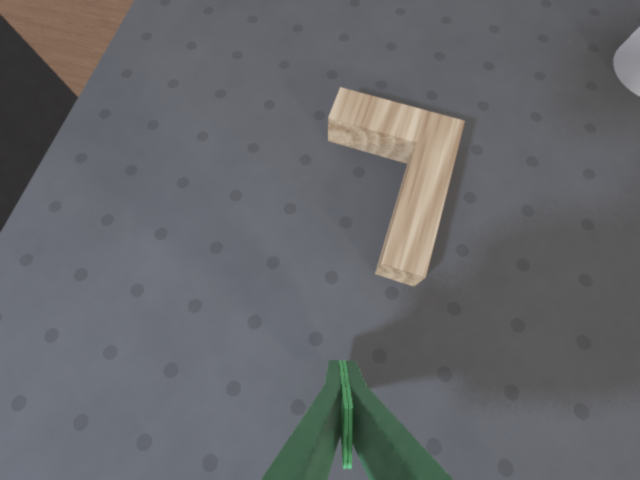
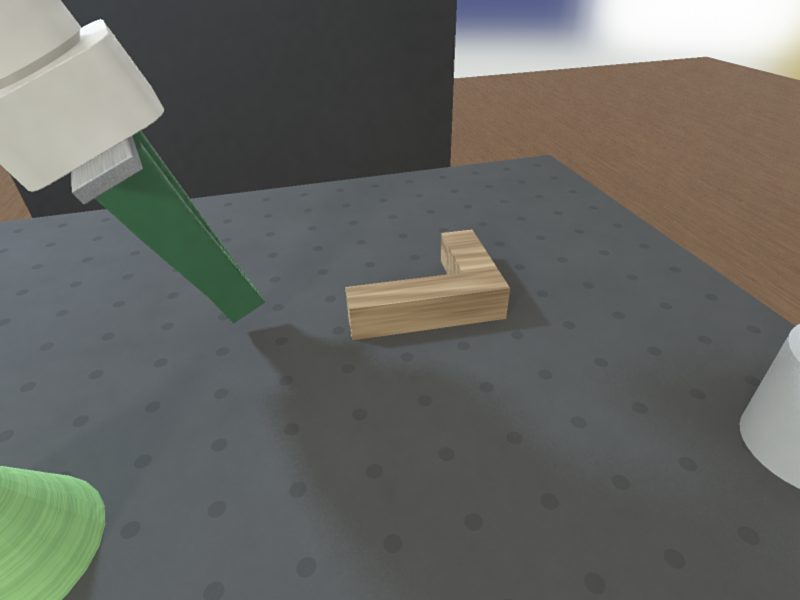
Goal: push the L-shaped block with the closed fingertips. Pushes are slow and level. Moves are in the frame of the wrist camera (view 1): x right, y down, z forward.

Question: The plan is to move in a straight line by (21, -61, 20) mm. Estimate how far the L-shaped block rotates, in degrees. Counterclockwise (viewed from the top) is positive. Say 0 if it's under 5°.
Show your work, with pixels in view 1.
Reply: The push goes from (342, 383) to (381, 242).
In view 1, it goes mostly up.
The center of mass is at (403, 170). Projected to the push's height, it's at (405, 166).
The push's line passes through the center of mass.
Pushing up, through the center of mass, slides it with almost no turn.
Answer: 0

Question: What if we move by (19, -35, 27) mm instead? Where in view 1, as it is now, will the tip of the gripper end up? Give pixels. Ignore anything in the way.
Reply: (375, 292)

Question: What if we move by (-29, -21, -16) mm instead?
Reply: (270, 347)

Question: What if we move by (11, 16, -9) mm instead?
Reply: (370, 429)
